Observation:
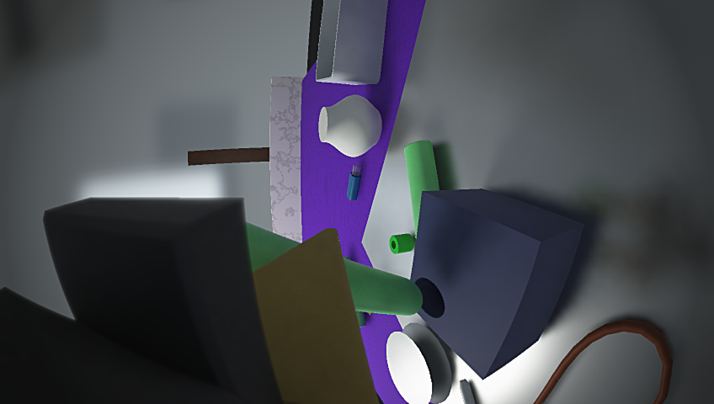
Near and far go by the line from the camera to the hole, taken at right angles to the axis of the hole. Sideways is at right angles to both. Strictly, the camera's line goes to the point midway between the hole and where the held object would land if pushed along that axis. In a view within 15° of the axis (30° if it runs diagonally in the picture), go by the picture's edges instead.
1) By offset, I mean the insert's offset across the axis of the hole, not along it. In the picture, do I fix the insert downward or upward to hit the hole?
Fix it downward in the picture.

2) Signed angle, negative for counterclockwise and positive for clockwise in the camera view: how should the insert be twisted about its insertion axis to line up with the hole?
4°

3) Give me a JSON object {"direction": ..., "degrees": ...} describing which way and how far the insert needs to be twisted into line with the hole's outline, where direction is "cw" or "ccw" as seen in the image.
{"direction": "cw", "degrees": 4}

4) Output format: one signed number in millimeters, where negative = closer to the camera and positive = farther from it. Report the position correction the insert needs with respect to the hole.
-5

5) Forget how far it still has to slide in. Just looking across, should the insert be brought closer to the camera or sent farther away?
closer

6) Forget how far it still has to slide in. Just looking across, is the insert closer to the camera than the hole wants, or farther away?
farther away

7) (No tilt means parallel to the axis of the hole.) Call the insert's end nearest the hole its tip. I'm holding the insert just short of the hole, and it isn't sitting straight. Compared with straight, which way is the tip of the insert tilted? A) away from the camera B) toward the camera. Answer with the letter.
A

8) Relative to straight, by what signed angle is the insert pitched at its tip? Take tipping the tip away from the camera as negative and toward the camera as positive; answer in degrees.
-32°

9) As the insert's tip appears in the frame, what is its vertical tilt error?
Tip tilted down

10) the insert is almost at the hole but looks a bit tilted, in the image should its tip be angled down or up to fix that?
its tip should be angled up.

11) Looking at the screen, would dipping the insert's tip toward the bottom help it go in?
No
